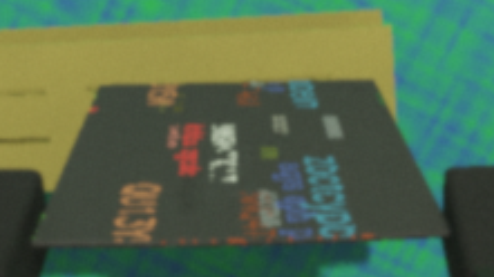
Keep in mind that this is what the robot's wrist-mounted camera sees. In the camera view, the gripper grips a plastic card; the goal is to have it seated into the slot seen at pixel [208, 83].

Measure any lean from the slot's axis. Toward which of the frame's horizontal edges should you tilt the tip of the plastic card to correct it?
Toward the bottom edge

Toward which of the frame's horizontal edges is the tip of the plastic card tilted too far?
Toward the top edge

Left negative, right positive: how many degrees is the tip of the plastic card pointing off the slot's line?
-3°

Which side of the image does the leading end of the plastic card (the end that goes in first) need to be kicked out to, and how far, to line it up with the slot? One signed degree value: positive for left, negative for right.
-3°

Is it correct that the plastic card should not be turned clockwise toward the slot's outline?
Yes

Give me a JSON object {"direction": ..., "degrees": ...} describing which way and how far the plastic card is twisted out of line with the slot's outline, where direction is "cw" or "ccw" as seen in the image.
{"direction": "cw", "degrees": 3}

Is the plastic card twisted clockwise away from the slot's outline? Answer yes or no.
Yes

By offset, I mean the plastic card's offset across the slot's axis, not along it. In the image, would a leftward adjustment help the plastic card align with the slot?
Yes

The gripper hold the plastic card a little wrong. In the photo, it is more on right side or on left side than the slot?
Right side

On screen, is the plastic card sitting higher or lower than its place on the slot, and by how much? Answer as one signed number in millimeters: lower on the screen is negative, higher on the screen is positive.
+5 mm

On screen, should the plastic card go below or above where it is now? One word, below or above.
below
